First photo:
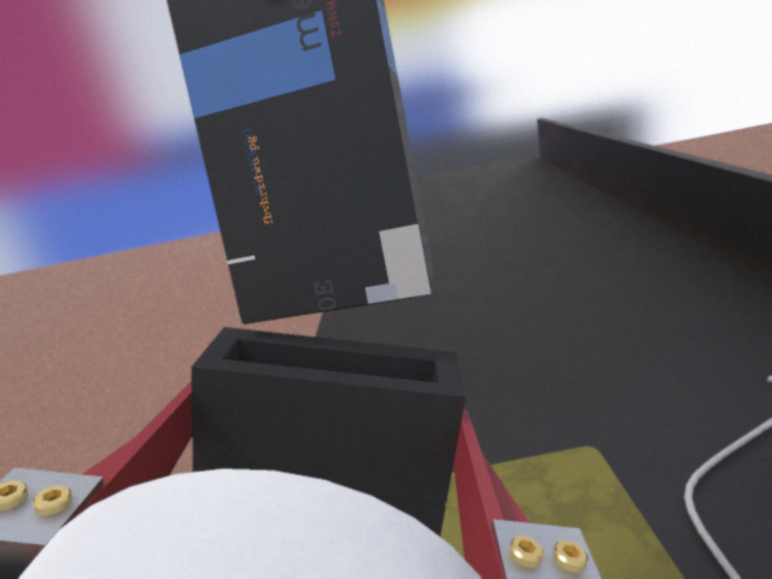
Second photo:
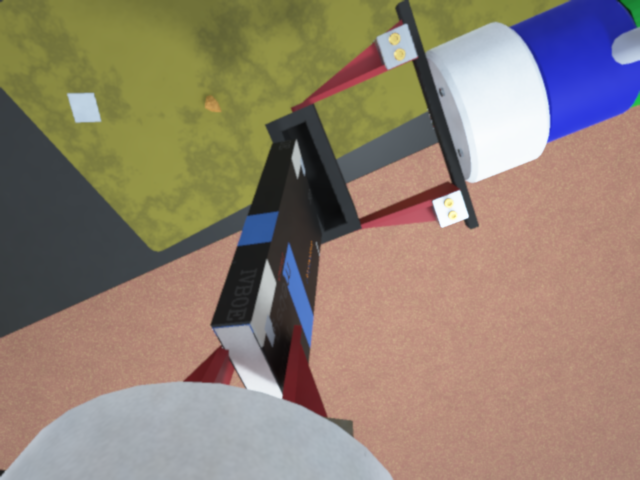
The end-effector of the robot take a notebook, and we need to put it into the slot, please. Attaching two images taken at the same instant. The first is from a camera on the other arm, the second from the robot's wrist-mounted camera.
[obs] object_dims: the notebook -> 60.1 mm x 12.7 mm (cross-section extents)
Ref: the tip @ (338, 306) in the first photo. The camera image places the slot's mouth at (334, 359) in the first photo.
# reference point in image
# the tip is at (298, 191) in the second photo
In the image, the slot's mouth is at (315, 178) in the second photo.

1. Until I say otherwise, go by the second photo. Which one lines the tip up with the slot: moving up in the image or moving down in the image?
up
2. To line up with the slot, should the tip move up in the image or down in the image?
up
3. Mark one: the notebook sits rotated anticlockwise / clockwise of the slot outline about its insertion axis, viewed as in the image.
clockwise
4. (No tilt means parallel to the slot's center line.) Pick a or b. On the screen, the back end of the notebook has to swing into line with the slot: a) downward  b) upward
b
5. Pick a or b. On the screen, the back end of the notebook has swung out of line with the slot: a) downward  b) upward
a
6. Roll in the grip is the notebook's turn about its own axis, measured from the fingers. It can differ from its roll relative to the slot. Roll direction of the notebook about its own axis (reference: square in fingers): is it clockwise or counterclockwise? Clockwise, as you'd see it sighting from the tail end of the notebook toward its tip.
counterclockwise
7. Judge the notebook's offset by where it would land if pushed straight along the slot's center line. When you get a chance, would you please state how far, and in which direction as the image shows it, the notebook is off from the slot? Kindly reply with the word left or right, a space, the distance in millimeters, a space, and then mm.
left 8.7 mm
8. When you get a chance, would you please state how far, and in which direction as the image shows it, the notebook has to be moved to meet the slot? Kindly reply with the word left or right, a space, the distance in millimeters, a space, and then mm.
right 8.7 mm
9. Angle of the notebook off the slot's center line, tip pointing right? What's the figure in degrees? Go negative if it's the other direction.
4
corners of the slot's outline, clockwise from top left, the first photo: (239, 337), (435, 359), (438, 382), (224, 358)
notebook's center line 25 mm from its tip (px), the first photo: (321, 226)
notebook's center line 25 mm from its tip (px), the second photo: (293, 218)
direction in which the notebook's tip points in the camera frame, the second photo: [0.07, -0.62, 0.78]
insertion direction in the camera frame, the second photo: [0.00, -0.31, 0.95]
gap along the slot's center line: 12.9 mm
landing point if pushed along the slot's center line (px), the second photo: (299, 186)
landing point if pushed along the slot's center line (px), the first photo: (335, 344)
